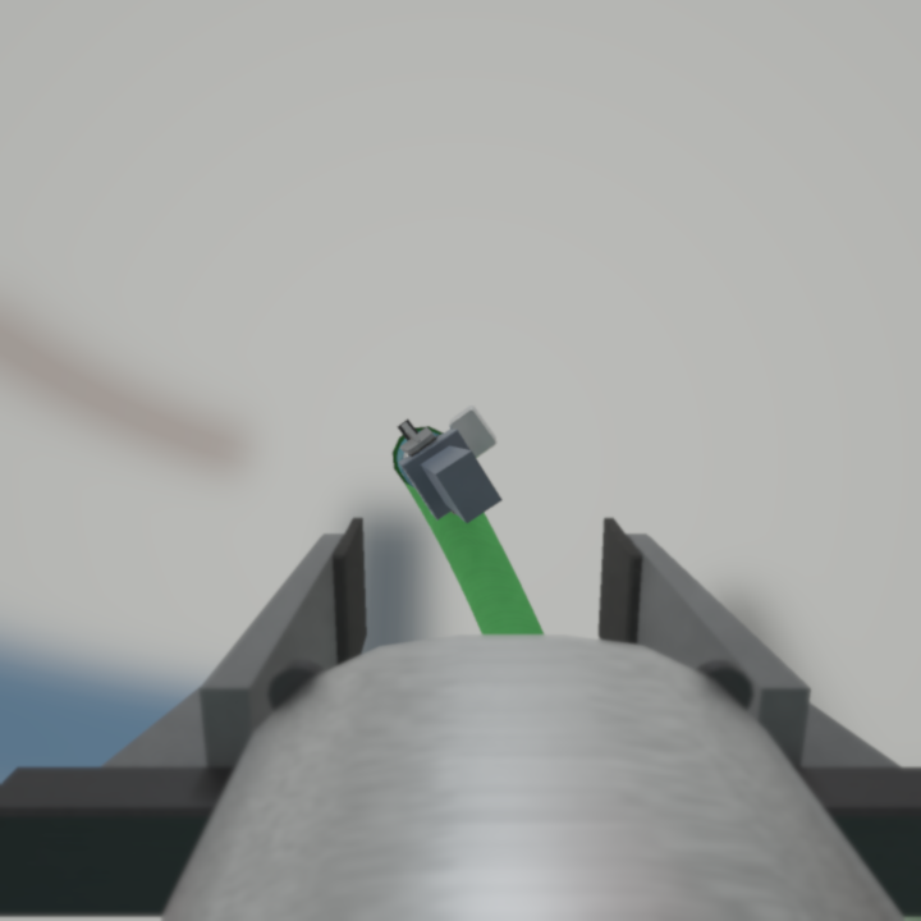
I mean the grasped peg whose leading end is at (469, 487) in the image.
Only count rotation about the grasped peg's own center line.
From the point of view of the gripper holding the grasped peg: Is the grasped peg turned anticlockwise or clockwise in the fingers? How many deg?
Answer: Anticlockwise, 4°

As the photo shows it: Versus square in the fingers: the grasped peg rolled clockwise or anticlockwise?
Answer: Clockwise

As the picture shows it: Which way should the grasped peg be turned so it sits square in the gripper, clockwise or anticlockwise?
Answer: Anticlockwise
